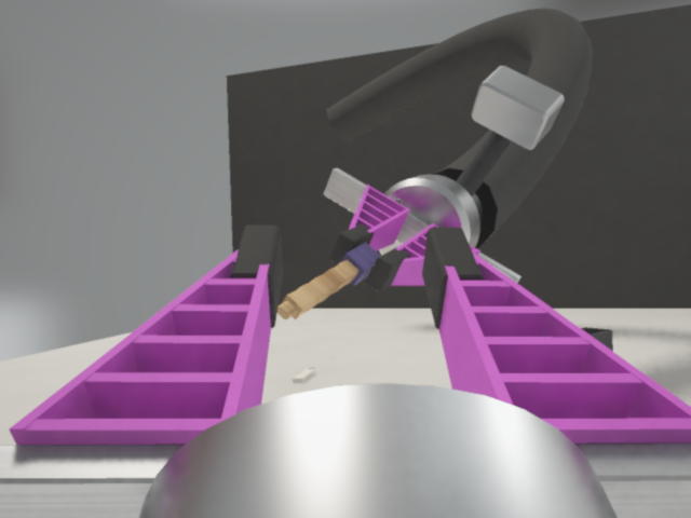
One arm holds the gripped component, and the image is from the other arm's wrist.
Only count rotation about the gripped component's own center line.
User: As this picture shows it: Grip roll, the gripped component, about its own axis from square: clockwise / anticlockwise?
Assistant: clockwise
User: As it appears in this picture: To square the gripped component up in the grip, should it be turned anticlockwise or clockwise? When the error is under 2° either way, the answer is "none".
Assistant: anticlockwise
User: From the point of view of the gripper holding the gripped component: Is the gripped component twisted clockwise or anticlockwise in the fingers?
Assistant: anticlockwise
